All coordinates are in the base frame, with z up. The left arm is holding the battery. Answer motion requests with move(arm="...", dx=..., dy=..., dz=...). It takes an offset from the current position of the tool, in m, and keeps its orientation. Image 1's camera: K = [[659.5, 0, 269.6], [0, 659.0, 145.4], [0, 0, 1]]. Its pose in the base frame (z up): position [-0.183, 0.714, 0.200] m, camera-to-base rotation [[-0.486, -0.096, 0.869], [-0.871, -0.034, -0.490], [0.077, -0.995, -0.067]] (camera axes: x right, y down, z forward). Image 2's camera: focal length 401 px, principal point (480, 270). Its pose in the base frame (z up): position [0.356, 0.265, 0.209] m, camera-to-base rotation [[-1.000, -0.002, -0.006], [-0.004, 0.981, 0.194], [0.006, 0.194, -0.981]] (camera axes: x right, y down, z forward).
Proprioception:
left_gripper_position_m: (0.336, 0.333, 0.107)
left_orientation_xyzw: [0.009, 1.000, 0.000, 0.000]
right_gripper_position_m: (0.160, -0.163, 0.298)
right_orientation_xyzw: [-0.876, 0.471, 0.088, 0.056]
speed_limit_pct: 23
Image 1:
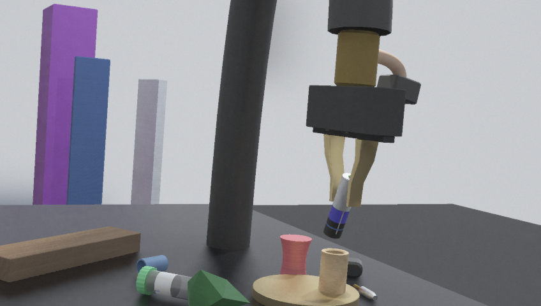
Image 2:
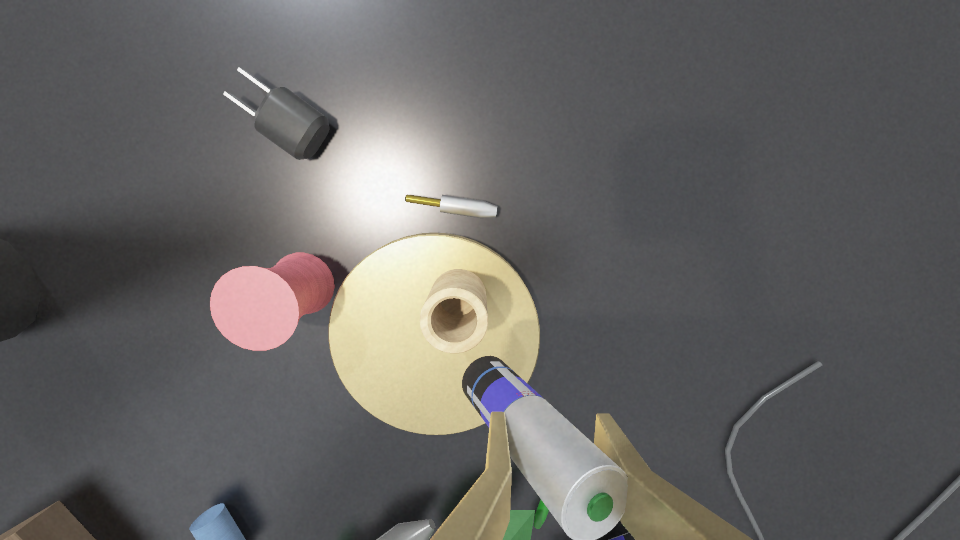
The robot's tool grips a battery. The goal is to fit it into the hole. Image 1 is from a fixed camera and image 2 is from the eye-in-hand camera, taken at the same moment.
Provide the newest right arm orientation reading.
[-0.876, 0.471, 0.088, 0.056]
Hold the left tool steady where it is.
move(arm="left", dx=0.000, dy=0.000, dz=0.000)
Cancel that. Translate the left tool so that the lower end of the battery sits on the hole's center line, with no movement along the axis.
move(arm="left", dx=0.013, dy=-0.015, dz=0.000)
